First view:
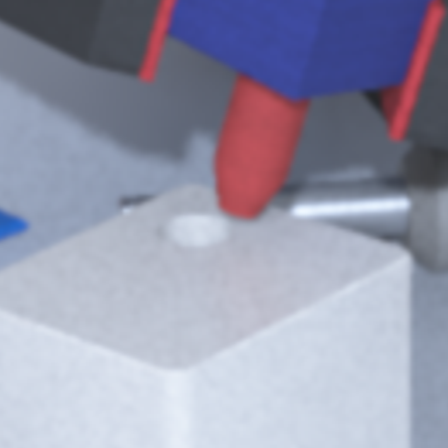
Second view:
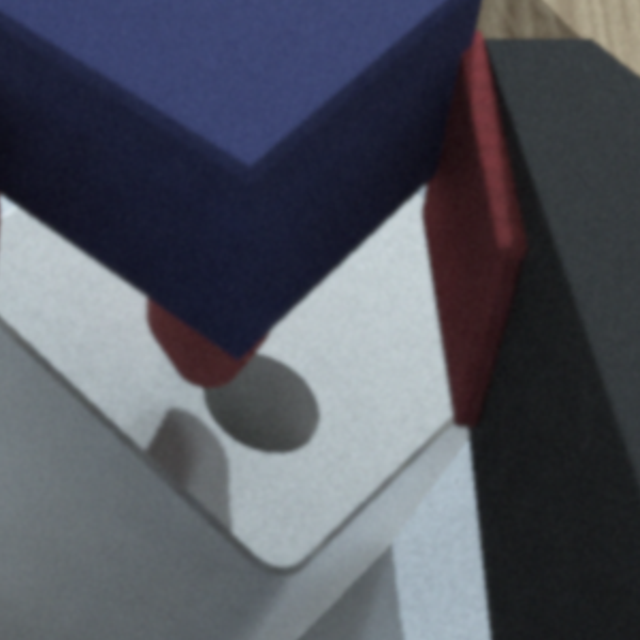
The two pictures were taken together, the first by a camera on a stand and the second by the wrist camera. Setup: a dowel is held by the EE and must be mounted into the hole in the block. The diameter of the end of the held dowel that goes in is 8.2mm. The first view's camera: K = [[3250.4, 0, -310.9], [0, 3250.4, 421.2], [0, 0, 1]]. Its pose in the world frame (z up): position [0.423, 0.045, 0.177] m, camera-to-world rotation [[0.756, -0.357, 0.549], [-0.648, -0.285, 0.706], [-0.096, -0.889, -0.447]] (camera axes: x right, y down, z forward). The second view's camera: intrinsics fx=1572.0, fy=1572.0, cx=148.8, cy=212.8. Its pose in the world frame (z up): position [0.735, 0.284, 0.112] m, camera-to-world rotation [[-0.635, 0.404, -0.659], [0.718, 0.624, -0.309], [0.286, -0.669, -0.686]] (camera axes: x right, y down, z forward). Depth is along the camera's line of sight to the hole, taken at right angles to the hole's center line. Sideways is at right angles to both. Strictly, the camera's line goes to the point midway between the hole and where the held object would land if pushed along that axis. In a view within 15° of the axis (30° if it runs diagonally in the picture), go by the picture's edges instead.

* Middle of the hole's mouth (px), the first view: x=194, y=230
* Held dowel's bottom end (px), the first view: x=237, y=209
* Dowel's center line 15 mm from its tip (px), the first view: x=276, y=80
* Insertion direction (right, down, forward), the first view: [0.10, 0.89, 0.45]
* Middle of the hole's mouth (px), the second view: x=261, y=401
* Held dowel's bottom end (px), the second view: x=207, y=360
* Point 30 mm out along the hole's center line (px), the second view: x=446, y=78
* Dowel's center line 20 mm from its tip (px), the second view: x=217, y=148
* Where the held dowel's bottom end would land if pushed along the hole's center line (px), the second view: x=196, y=383
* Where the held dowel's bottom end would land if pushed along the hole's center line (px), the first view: x=238, y=230

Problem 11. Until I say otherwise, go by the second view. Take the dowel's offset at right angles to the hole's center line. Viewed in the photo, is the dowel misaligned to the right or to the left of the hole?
Left

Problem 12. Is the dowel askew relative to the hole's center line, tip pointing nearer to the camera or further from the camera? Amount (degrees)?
9.1 degrees further

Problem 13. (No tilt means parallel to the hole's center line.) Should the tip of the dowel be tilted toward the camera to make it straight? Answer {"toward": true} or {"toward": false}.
{"toward": true}

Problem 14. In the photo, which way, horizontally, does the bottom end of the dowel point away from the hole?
Right

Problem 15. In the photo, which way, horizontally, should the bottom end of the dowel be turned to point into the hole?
Left
